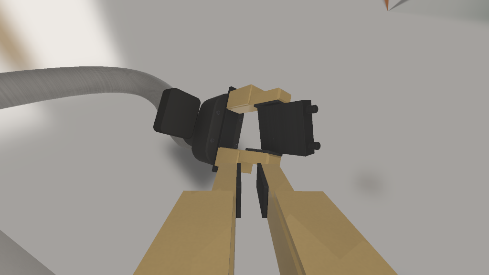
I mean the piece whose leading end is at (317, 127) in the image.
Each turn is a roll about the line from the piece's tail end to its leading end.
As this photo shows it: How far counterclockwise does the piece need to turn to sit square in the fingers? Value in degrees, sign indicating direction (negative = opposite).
-21
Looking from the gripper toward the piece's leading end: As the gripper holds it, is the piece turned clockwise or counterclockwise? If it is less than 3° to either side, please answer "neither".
Clockwise
